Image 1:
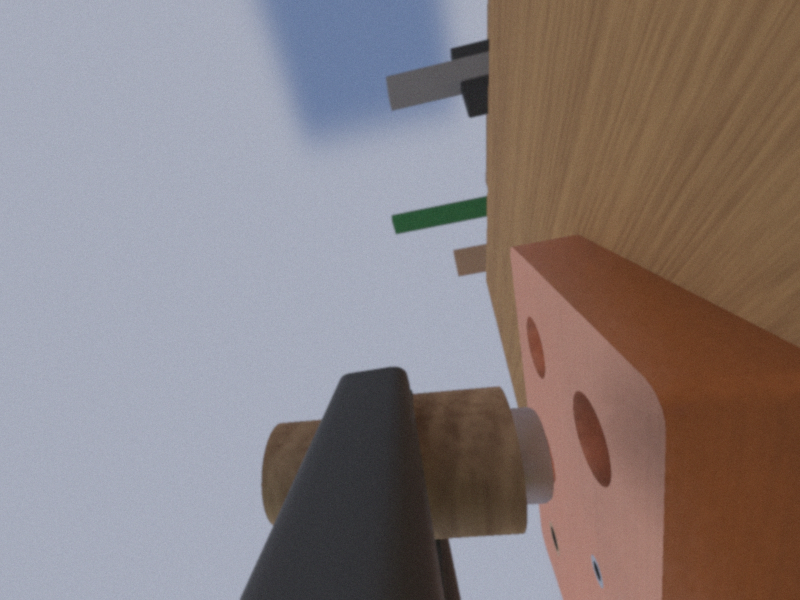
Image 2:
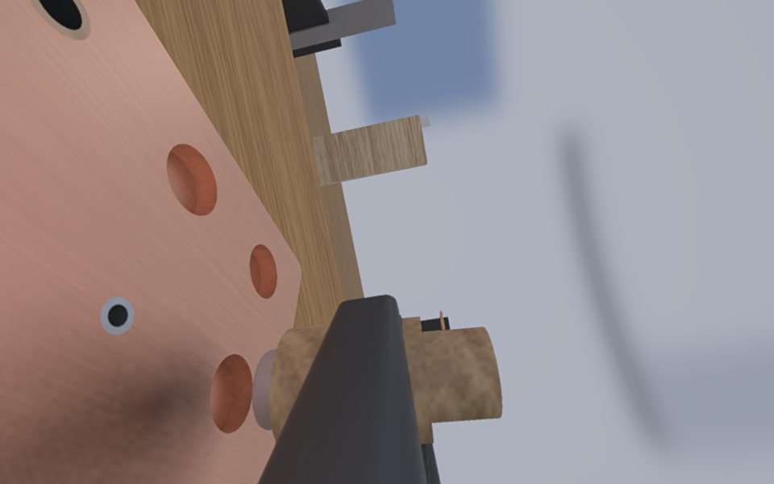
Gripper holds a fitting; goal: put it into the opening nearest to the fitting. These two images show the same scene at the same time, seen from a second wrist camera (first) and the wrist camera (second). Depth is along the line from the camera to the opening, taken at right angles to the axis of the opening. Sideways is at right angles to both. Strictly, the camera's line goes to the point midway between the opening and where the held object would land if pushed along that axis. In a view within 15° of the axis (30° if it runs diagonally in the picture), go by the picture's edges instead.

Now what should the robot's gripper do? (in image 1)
Swing the fitting's rear end 3 degrees down in the image and 4 degrees farther from the camera, pivoting on its leading end. Move the fitting 1.9 mm up in the image. Then slide it straight in.
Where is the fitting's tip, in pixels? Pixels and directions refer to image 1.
(539, 452)
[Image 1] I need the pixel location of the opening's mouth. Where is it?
(590, 437)
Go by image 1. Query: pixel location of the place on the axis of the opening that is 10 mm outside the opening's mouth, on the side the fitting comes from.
(546, 442)
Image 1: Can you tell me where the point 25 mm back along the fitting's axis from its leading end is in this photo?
(433, 460)
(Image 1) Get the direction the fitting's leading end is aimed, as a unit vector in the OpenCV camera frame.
[0.99, -0.10, -0.07]
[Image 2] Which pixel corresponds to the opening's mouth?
(233, 391)
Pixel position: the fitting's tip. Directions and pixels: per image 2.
(268, 388)
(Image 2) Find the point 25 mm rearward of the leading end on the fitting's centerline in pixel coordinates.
(354, 381)
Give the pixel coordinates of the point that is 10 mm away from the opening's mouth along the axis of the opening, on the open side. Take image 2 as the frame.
(265, 387)
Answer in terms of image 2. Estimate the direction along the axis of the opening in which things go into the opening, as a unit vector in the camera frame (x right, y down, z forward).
[-0.98, 0.18, 0.11]
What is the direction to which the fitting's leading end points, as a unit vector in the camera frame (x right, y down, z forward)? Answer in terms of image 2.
[-0.99, 0.11, 0.07]
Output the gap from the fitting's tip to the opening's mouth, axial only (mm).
12.1
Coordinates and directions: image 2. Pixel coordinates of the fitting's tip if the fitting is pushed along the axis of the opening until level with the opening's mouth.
(229, 393)
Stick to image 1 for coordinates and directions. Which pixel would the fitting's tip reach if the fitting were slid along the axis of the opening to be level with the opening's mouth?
(592, 446)
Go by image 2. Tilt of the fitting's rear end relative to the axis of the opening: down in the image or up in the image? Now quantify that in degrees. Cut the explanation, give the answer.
3 degrees down
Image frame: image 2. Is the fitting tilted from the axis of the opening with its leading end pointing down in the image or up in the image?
up
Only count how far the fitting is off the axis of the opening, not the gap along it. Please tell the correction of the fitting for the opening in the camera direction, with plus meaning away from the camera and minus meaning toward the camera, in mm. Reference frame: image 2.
+2.0 mm
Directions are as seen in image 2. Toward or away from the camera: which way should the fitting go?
Away from the camera
